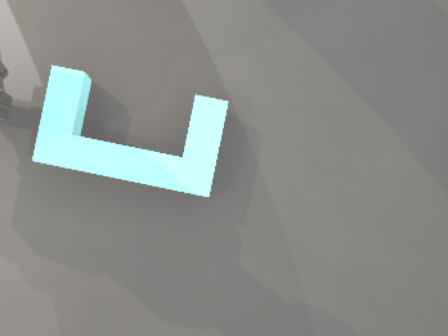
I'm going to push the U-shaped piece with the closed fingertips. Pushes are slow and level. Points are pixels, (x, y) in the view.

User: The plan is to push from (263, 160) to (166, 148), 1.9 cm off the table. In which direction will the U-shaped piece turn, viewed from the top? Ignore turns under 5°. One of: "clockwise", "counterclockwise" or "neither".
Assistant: neither
